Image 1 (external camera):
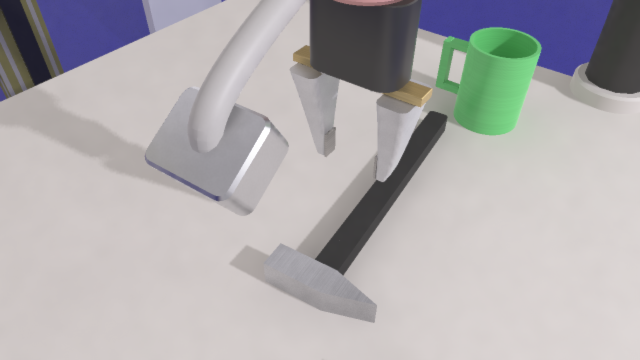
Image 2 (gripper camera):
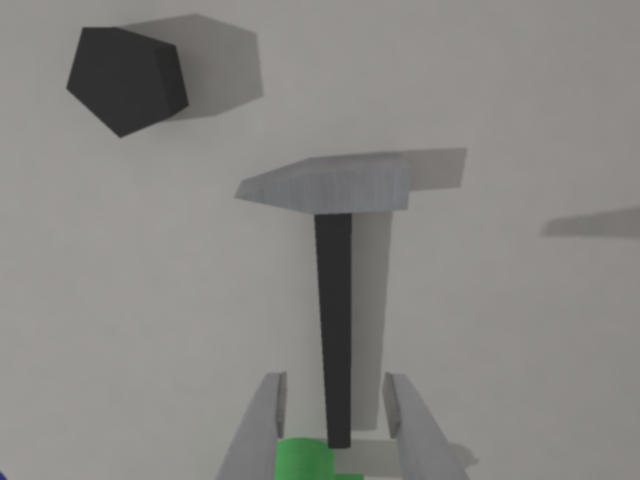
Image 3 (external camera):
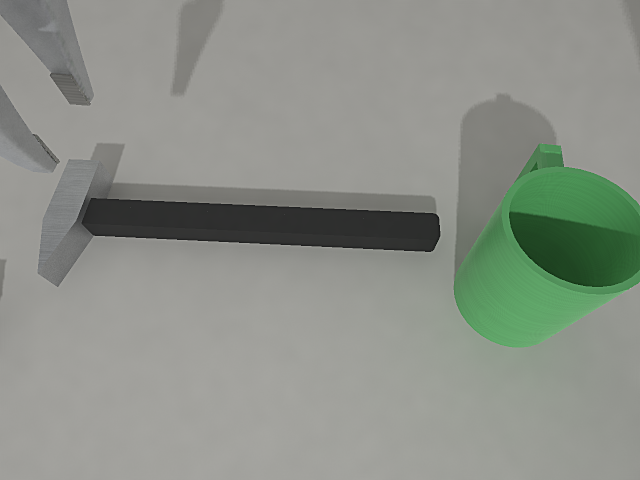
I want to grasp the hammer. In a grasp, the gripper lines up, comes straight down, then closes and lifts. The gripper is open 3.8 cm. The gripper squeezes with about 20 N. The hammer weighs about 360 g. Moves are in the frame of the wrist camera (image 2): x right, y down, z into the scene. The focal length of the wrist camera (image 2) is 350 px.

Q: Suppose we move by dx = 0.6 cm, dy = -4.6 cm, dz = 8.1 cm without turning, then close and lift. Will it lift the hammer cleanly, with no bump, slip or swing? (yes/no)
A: yes
